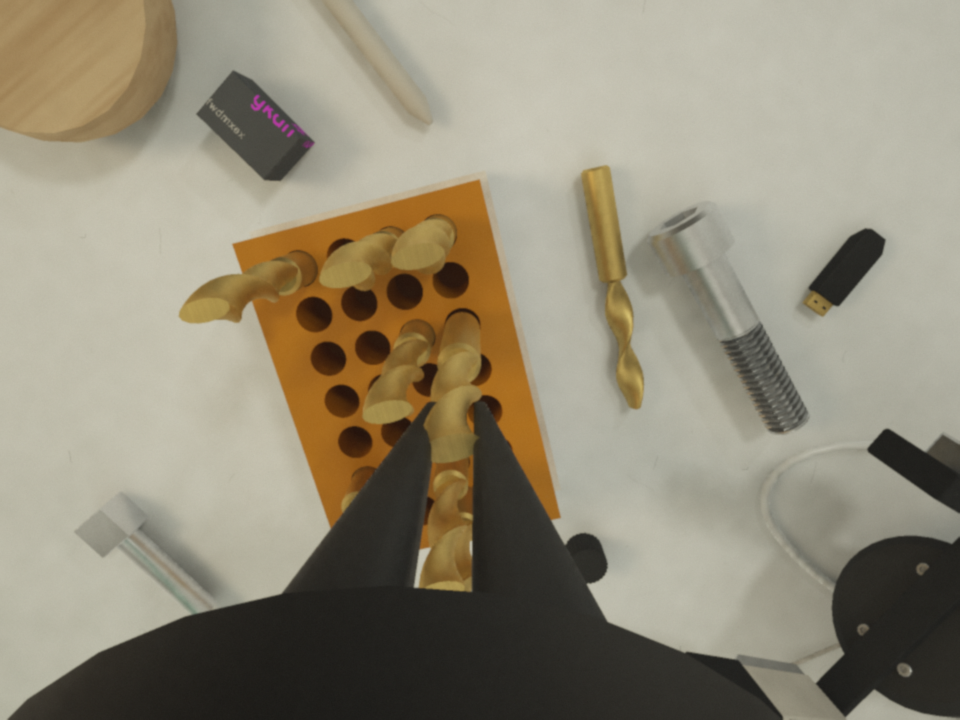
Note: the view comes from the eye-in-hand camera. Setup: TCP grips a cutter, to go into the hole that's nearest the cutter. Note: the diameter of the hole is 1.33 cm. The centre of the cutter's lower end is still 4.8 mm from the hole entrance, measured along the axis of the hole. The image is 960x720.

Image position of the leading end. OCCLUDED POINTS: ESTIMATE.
(462, 328)
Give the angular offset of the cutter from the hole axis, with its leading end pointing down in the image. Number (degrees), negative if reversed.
0
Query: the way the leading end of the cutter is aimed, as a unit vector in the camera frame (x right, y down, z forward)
[0.00, -0.26, 0.97]
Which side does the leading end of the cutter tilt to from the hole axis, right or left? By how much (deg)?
0°
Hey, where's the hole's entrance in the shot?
(462, 325)
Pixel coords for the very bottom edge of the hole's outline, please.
(462, 343)
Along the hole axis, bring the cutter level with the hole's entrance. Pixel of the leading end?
(462, 325)
